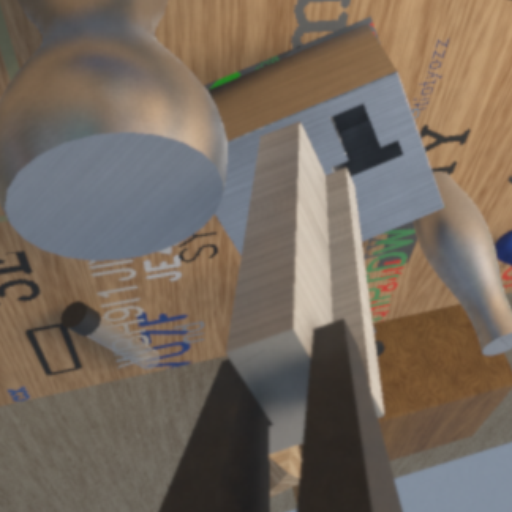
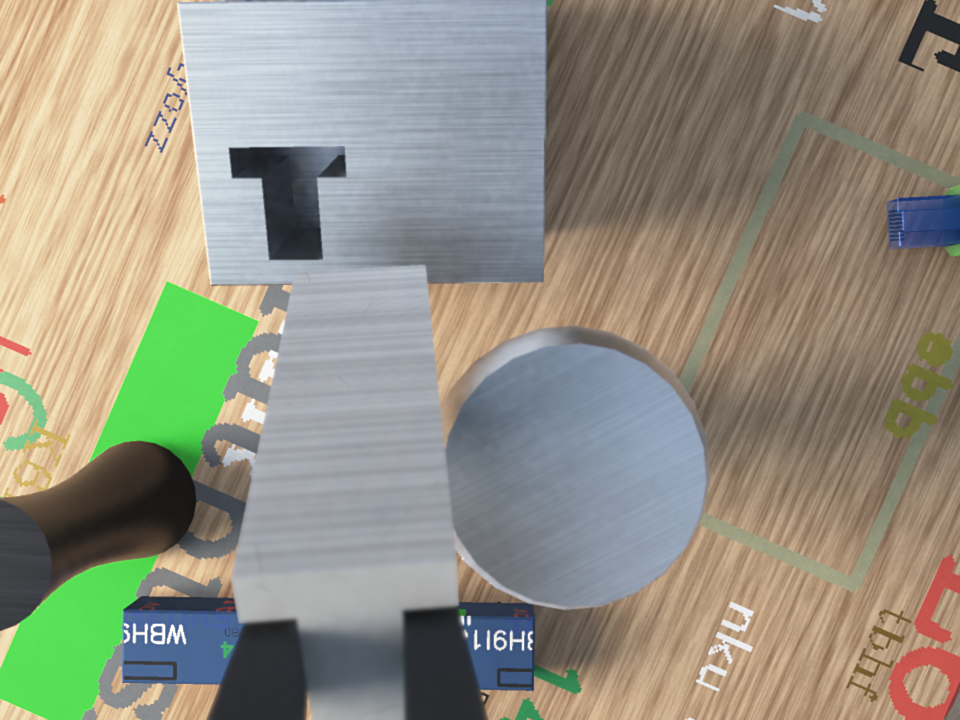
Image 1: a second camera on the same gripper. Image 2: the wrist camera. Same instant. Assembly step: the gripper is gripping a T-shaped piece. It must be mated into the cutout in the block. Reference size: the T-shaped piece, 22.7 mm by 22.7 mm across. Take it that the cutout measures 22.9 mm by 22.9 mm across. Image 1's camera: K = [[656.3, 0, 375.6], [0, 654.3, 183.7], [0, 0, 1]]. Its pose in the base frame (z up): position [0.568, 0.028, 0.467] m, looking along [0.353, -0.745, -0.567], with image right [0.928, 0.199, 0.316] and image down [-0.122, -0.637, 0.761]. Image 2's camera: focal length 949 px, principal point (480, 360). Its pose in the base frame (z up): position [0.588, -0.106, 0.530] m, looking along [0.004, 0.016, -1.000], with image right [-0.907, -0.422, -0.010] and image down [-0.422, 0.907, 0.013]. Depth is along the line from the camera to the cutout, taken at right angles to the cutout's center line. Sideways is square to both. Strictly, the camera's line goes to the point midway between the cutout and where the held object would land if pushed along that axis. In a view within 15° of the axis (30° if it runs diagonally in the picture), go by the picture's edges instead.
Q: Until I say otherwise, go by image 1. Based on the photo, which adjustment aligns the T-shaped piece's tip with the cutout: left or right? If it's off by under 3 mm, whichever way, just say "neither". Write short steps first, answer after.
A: Tip at (298, 165), cutout at (359, 140)
Gap along the axis ≈ 27.5 mm
Pushed straight in, it lands at (286, 118)
Its miss has a component of 61.7 px left
Scale that way ≈ 3.3 px/mm
Offset = 61.7 / 3.3 = 18.7 mm
Answer: right
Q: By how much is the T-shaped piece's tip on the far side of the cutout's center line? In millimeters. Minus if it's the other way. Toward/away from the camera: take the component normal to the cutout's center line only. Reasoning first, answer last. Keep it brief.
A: Image 1: tip at (298, 165), cutout at (359, 140)
Image 2: tip at (365, 326), cutout at (291, 204)
Let g be the gap along the axis, d the offset away from image 1's camera, and s the offset to the right in image 1
s ≈ -18.7 mm
In image 1 it looks 0.0 mm out along the axis: 0.52 g + 0.85 d + 0.08 s = 0.0
In image 2 it looks 7.0 mm out along the axis: 0.28 g - 0.73 d + 0.63 s = 7.0
Solving: g = 27.6 mm, d = -15.1 mm
Answer: -15.1
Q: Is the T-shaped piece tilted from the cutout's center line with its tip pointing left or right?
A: right
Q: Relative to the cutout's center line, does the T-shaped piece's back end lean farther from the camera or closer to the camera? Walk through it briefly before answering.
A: If it were straight, the T-shaped piece would be seen about 32° from end-on
It's seen about 26° from end-on
Its back end leans 32 - 26 = 6° closer to the camera, so its tip points farther from the camera
Answer: closer
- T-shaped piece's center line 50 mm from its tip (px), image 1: (294, 279)
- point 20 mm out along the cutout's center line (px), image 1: (373, 173)
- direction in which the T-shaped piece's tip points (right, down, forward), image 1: [-0.09, -0.47, 0.88]
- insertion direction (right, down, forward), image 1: [-0.22, -0.53, 0.82]
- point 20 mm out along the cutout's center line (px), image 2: (270, 227)
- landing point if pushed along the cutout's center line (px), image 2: (381, 283)
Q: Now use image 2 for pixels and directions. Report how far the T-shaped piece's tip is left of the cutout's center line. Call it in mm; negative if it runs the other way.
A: -23.6
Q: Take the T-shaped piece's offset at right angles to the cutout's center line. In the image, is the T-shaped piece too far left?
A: No
